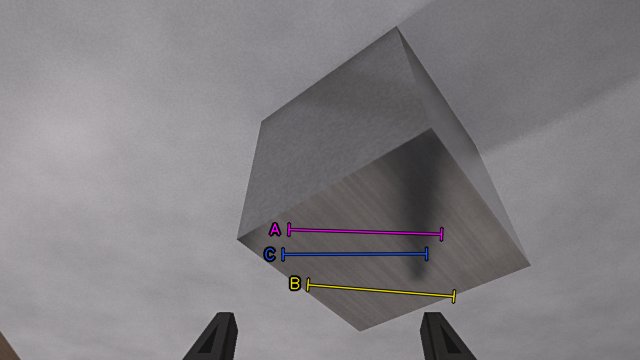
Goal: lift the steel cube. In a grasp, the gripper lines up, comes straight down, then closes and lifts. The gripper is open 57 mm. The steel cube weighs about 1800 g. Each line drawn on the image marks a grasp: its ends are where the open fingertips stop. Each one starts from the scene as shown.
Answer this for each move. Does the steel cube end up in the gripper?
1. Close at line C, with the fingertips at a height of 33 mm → No.
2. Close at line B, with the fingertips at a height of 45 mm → No.
